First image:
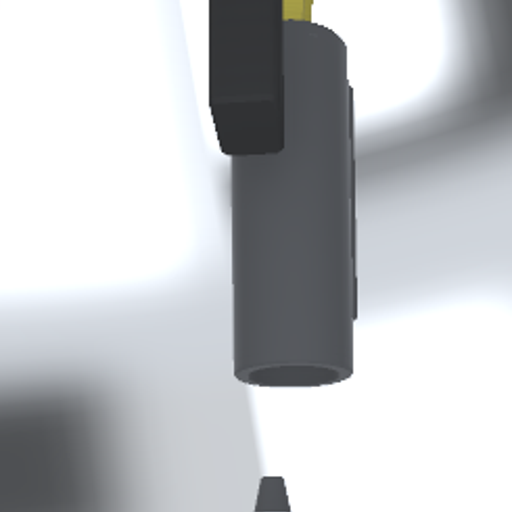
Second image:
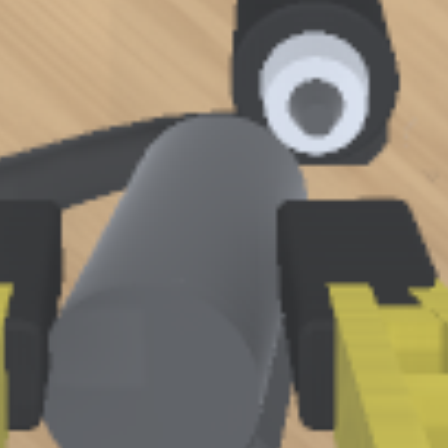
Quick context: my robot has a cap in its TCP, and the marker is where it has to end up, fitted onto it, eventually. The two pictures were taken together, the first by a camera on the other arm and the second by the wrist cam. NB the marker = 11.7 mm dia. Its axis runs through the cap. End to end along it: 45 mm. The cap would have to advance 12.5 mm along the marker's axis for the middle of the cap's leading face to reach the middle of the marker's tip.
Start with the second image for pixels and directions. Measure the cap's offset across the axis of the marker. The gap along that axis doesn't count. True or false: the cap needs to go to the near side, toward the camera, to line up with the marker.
True
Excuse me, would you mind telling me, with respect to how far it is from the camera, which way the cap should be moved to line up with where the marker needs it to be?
Nearer the camera
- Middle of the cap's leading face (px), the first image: (293, 376)
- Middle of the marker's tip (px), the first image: (272, 478)
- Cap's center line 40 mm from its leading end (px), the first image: (289, 91)
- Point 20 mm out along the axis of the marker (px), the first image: (271, 347)
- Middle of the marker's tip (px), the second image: (317, 121)
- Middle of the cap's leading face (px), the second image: (220, 196)
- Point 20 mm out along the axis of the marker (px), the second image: (322, 181)
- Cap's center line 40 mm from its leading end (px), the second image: (157, 363)
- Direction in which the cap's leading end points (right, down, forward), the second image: [0.17, -0.22, 0.96]
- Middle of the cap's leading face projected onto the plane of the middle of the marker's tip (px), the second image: (223, 158)
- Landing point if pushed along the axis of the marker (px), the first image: (294, 464)
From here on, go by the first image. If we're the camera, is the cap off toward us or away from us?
toward us
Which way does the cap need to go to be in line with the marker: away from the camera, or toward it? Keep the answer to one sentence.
It needs to go away from the camera.
